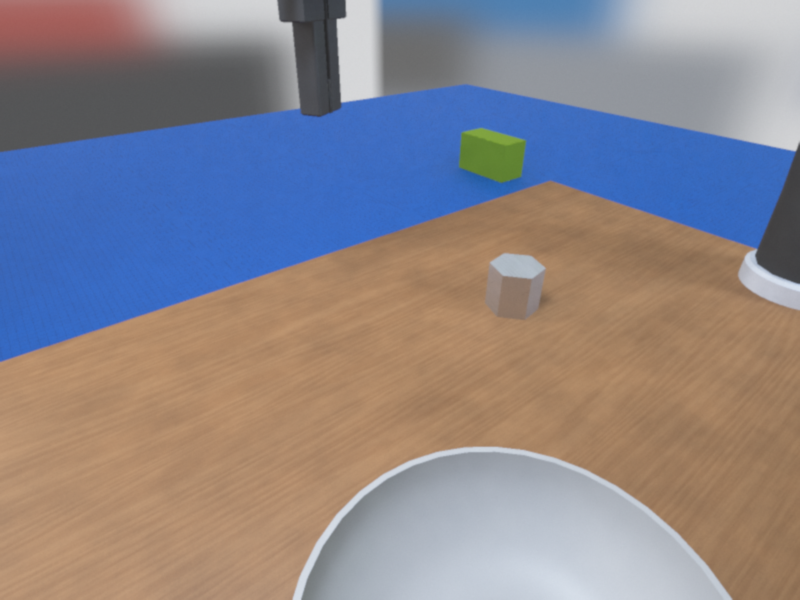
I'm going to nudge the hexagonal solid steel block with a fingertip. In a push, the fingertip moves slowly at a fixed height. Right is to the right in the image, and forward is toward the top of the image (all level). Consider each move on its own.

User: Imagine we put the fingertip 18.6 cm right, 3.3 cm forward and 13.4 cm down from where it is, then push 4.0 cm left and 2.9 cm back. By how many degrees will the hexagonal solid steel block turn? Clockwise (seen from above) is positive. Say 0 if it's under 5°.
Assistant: -19

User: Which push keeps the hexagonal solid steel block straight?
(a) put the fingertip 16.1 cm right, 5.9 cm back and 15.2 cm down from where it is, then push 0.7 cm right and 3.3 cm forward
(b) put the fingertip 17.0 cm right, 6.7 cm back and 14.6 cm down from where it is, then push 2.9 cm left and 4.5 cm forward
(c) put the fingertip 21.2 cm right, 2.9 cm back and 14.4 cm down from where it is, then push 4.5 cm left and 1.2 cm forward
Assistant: (c)

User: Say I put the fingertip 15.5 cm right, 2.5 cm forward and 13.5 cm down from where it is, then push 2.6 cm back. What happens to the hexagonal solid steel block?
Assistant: It slides along with almost no turn.
